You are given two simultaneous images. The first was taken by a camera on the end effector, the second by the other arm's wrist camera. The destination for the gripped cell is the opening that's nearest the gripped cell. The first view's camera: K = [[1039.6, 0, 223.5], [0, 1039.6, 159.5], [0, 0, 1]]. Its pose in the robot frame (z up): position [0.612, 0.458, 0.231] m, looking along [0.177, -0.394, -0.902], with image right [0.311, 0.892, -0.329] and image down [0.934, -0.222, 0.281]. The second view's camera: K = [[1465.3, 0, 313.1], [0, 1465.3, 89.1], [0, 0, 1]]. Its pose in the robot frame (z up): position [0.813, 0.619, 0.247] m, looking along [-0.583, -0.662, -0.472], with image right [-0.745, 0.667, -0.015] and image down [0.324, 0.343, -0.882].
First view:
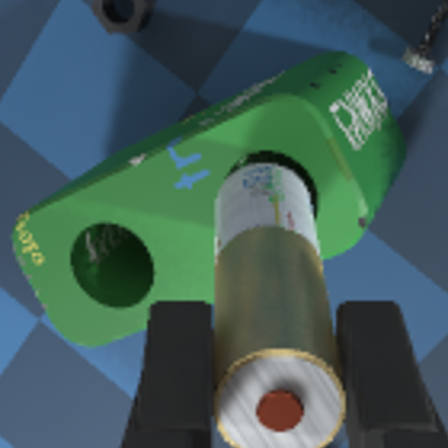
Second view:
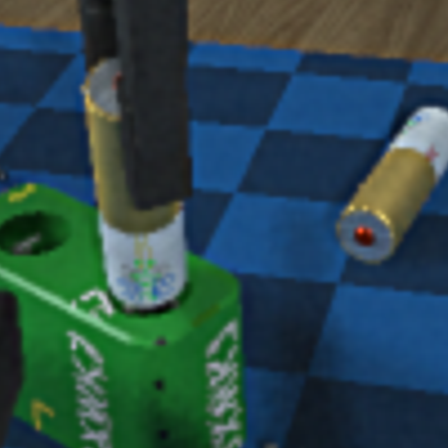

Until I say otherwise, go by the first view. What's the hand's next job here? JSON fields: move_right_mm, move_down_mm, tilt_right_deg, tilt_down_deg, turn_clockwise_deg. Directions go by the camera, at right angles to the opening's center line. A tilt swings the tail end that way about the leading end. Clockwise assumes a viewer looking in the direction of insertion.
{"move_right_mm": 0.0, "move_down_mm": 0.0, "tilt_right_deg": -19, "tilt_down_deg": -5, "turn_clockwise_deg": 0}
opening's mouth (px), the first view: (270, 198)
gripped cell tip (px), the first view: (263, 206)
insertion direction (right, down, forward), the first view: [0.33, -0.28, 0.90]
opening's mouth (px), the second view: (148, 291)
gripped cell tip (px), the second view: (147, 274)
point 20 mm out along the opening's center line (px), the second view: (142, 219)
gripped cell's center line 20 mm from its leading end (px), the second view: (142, 222)
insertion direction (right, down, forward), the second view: [0.01, 0.88, 0.47]
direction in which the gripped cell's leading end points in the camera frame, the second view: [-0.03, 0.67, 0.74]
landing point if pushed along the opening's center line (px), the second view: (148, 291)
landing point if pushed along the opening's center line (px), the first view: (270, 198)
